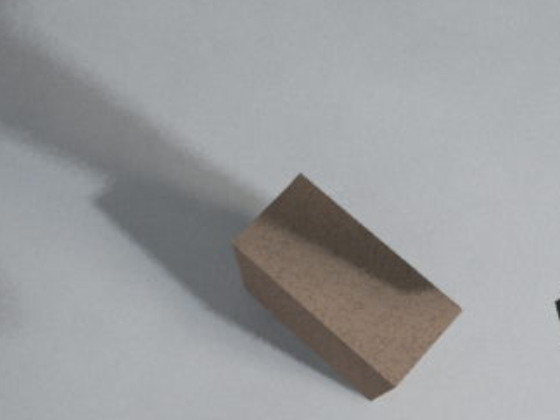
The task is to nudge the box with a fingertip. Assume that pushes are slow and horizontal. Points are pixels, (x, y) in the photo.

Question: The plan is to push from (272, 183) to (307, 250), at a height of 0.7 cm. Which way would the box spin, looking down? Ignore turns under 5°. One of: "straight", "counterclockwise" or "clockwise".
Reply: straight
